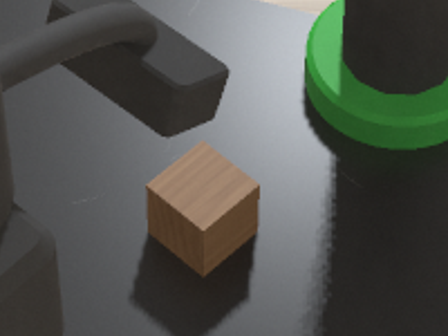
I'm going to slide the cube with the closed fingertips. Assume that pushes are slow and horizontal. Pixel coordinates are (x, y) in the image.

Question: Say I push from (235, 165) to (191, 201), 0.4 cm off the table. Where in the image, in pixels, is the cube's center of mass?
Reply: (202, 208)

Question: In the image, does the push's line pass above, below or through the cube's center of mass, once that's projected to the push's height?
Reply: Above it

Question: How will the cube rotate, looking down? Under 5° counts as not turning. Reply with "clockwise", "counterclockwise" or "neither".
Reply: counterclockwise
